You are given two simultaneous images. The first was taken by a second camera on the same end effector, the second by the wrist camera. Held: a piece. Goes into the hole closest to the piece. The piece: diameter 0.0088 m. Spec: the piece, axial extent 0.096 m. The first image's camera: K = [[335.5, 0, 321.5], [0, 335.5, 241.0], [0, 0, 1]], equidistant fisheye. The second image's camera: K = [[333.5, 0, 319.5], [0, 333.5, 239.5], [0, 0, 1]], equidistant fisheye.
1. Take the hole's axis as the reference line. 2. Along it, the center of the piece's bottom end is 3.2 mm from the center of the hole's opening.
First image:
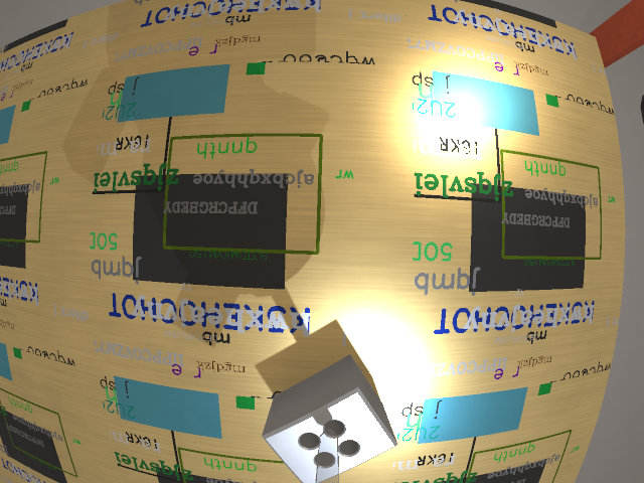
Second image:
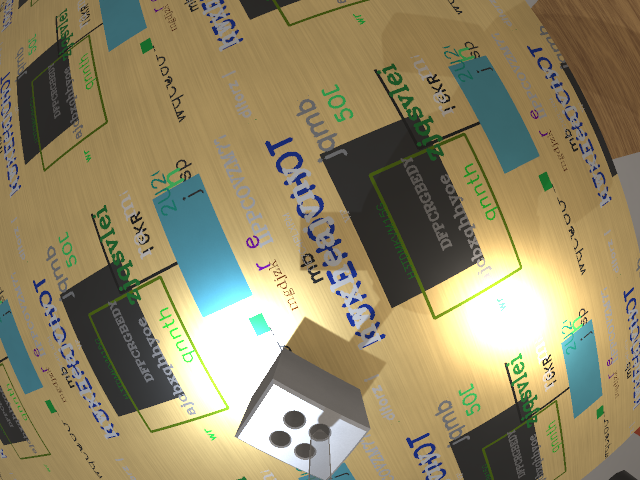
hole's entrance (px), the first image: (334, 429)
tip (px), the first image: (329, 430)
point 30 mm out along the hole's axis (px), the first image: (336, 465)
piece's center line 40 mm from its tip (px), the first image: (327, 481)
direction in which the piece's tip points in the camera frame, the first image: [0.03, 0.02, 1.00]
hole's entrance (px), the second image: (319, 432)
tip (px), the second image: (319, 431)
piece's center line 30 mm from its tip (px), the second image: (319, 466)
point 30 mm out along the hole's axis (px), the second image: (319, 469)
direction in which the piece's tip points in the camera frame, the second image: [0.00, 0.04, 1.00]
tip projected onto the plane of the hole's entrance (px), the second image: (319, 427)
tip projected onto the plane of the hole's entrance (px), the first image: (328, 427)
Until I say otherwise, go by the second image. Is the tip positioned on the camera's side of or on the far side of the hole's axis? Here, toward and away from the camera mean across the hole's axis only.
camera's side
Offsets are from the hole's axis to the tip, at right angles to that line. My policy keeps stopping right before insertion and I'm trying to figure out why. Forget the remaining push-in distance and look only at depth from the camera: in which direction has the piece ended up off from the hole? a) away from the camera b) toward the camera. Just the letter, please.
b
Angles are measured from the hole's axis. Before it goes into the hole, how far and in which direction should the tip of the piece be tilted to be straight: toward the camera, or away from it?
2° toward the camera
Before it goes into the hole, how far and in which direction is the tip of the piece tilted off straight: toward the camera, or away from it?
2° away from the camera
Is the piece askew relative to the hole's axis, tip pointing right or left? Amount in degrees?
0°
